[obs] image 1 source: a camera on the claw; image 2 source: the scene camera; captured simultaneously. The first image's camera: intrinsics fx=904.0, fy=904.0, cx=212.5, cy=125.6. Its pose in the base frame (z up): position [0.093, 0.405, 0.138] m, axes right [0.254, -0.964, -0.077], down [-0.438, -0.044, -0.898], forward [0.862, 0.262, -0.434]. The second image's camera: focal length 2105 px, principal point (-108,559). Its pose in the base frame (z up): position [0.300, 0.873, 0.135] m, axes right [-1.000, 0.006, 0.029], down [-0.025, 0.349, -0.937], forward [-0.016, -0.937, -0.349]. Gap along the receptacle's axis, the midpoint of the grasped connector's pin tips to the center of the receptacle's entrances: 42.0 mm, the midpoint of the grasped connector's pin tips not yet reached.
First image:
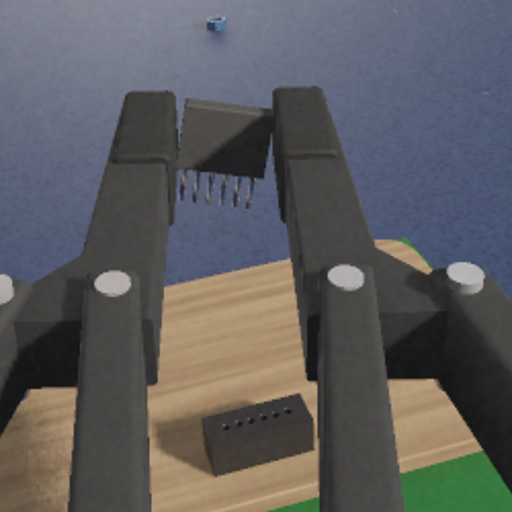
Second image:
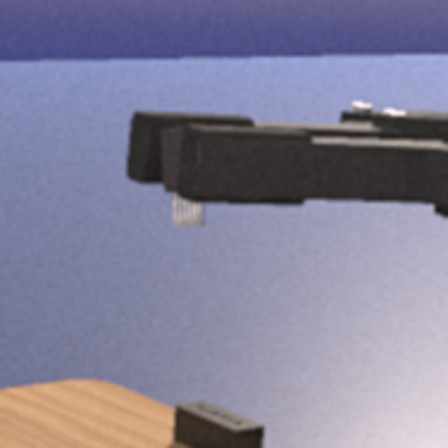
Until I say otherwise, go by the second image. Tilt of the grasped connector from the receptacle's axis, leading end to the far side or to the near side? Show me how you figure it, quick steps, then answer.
If it were straight, the grasped connector would be seen about 79° from end-on
It's seen about 89° from end-on
Its top leans 89 - 79 = 10° to the far side, so its leading end points to the near side
Answer: near side

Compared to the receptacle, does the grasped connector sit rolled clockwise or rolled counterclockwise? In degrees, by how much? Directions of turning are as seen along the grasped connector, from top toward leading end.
15° clockwise

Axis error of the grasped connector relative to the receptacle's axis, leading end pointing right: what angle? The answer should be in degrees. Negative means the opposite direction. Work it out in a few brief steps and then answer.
Leading end at (189,226)
10 mm back along its center line: (186,177)
If it were straight, that would be at (193,177)
The difference has a component of 6.7 px left
At about 4.98 px/mm, that's 6.7 / 4.98 = 1.3 mm
Its top leans asin(1.3 / 10) = 7° that way, so its leading end points right
Answer: 7

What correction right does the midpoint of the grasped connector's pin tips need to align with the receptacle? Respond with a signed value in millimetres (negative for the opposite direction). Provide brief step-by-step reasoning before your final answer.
Leading end at (189,226), receptacle at (219,415)
Gap along the axis ≈ 42.0 mm
Pushed straight in, it lands at (173,424)
Its miss has a component of 44.8 px left
Scale that way ≈ 4.75 px/mm
Offset = 44.8 / 4.75 = 9.4 mm
Answer: 9.4

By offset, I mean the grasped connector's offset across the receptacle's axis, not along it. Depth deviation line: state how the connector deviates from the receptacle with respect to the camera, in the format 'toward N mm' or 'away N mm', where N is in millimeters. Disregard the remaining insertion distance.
toward 9.9 mm

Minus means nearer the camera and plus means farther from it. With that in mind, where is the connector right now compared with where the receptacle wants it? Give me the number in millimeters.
-9.9 mm
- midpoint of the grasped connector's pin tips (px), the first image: (214,203)
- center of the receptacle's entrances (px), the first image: (257,418)
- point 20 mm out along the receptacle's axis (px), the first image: (251,337)
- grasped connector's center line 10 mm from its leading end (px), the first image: (222,156)
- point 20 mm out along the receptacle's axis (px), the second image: (227,323)
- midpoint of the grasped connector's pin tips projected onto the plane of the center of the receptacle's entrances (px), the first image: (229,376)

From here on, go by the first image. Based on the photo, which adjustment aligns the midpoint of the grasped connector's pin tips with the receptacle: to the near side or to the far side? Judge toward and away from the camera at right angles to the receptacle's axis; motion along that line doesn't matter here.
near side

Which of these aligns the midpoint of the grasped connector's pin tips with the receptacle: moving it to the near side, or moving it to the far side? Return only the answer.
near side

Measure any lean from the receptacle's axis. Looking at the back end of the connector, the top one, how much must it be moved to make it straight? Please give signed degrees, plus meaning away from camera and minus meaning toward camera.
-3°
